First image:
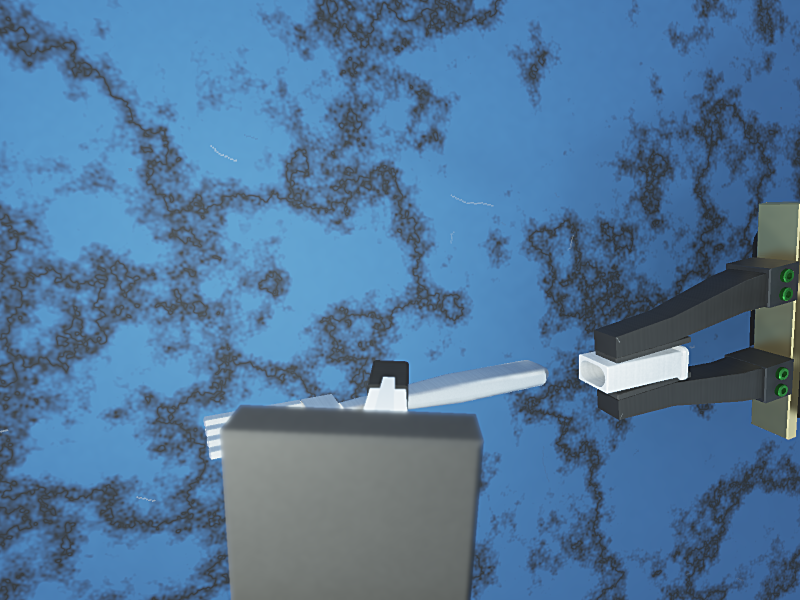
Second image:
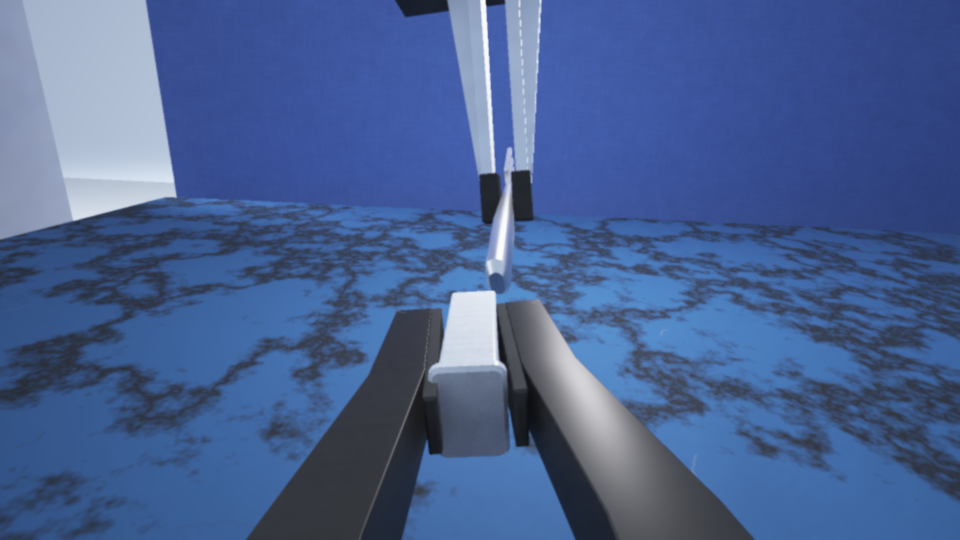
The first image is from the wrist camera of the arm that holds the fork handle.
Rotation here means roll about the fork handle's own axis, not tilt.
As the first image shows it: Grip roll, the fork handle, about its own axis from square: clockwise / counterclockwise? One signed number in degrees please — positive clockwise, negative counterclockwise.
3
